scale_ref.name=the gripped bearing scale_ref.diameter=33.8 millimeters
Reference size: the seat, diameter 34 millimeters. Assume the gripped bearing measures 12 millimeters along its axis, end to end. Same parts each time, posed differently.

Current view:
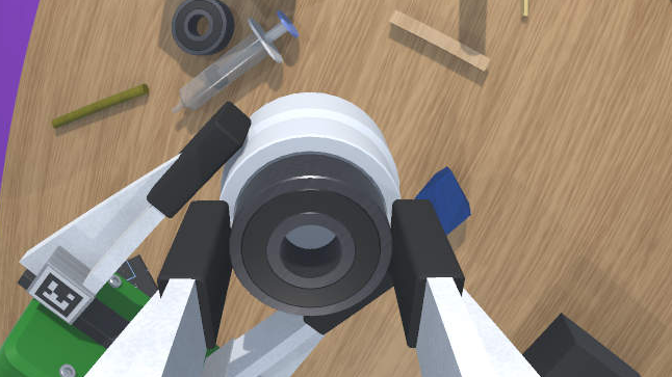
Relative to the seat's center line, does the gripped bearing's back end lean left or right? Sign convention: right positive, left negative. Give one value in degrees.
0
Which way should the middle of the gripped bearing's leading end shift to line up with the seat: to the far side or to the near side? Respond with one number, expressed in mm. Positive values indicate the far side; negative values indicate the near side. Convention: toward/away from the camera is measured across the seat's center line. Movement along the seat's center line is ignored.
0.0
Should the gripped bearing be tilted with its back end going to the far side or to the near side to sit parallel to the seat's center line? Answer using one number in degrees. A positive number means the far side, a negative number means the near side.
0
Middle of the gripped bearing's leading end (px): x=310, y=224

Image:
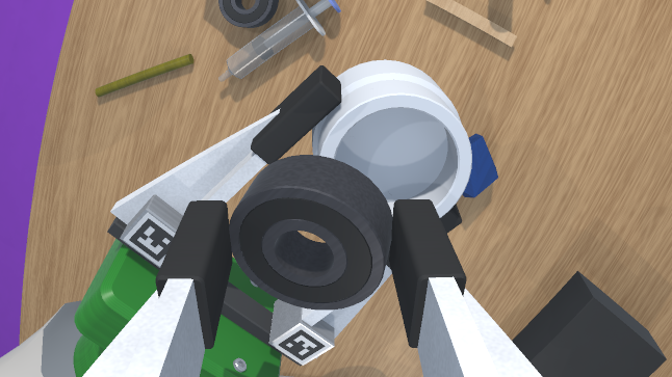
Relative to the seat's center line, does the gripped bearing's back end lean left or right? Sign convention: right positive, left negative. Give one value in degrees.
-17
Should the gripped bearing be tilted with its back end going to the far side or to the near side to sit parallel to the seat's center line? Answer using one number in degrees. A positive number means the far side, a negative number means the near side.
-4
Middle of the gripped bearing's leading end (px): x=318, y=220

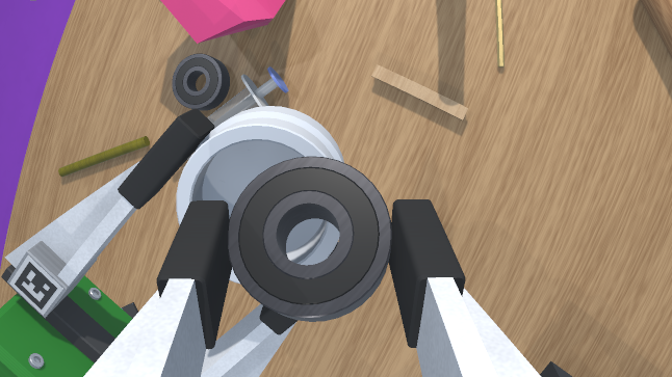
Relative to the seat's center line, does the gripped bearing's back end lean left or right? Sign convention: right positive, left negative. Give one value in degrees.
-13
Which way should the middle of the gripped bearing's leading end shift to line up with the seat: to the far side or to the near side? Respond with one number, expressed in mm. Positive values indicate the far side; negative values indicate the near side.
-1.3
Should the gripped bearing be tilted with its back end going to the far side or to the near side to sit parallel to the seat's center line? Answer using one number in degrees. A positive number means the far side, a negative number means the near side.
31
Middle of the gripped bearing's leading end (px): x=314, y=246

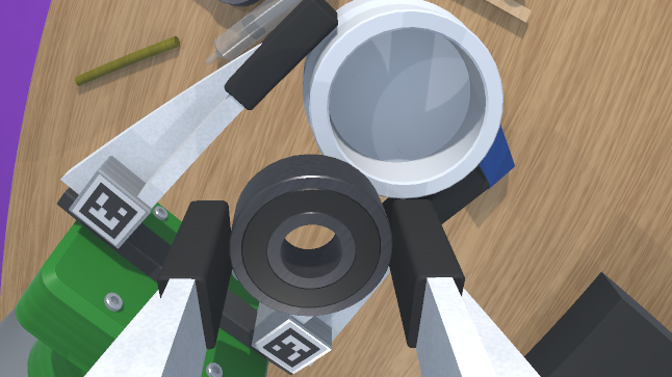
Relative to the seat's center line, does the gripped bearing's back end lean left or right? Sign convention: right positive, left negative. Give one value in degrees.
3
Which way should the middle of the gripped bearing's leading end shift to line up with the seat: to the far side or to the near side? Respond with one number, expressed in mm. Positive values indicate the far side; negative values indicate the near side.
-20.4
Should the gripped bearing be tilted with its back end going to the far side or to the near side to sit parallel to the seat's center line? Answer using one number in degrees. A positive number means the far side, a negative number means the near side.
0
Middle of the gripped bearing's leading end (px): x=309, y=224

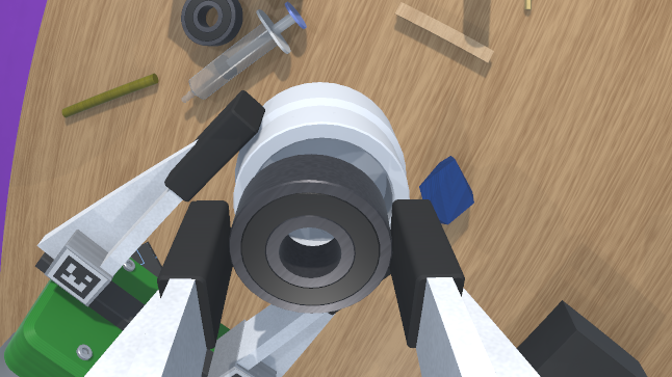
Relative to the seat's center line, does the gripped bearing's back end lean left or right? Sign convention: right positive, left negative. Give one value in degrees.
-2
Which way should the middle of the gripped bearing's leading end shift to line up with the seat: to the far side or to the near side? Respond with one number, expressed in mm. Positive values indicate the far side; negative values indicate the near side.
0.1
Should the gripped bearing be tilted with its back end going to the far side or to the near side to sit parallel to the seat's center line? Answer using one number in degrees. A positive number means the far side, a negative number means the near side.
-3
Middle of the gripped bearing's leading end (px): x=312, y=222

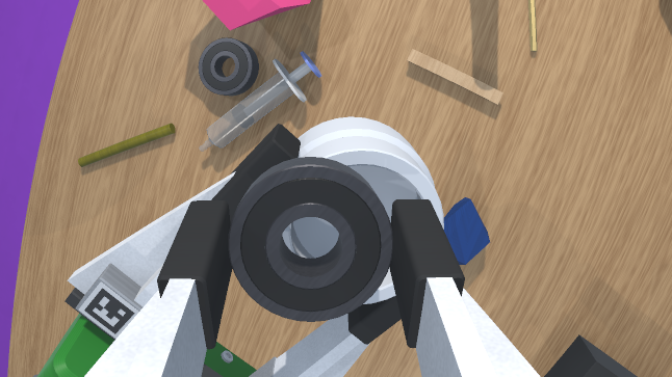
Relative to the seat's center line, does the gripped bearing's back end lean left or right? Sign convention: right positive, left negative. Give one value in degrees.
1
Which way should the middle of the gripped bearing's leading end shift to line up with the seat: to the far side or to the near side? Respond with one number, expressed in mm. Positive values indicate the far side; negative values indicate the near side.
5.8
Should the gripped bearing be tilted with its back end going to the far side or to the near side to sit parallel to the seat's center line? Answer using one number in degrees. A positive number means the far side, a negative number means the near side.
8
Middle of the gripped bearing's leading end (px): x=310, y=231

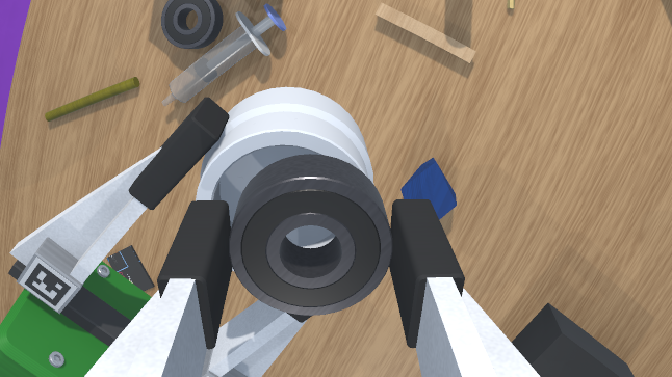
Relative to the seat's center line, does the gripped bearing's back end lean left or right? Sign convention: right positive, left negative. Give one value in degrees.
0
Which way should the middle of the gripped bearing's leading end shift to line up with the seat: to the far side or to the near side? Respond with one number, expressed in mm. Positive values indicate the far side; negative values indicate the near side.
0.5
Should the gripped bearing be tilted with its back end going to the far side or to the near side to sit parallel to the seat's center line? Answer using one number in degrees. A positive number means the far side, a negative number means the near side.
1
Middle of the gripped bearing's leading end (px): x=310, y=224

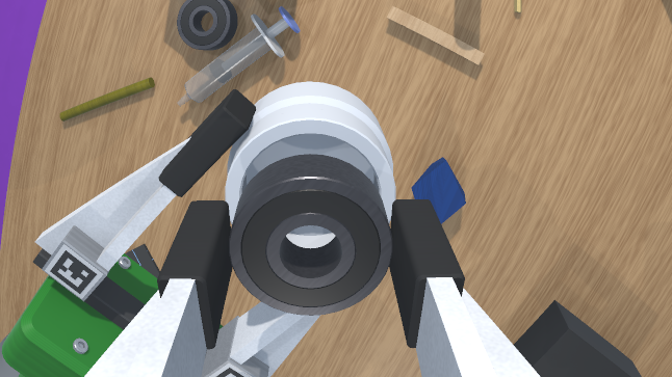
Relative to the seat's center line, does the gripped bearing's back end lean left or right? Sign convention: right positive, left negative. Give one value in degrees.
0
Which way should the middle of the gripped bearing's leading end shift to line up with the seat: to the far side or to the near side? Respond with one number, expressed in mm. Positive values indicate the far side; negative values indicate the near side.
0.0
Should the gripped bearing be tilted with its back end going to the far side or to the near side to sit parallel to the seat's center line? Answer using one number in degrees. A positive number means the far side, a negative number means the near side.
0
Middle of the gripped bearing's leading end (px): x=310, y=224
